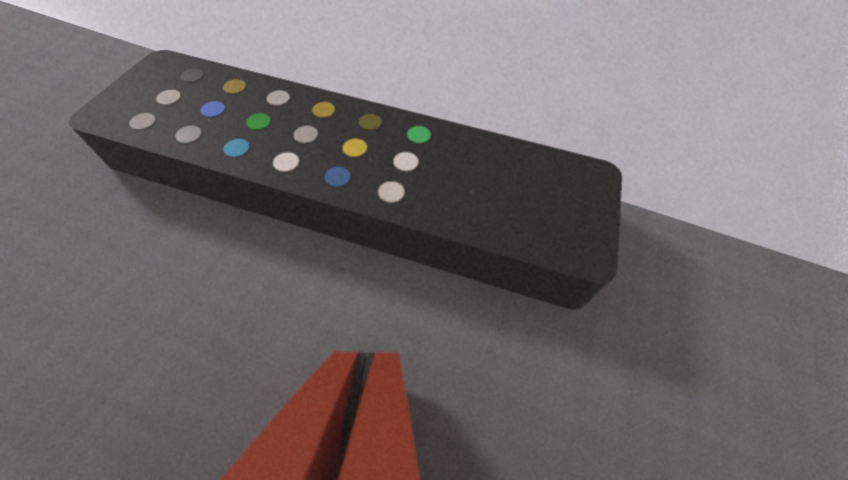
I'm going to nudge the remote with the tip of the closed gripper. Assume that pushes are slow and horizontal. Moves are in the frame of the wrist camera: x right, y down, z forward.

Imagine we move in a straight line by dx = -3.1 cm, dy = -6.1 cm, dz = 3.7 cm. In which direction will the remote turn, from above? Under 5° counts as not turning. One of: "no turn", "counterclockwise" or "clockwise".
clockwise
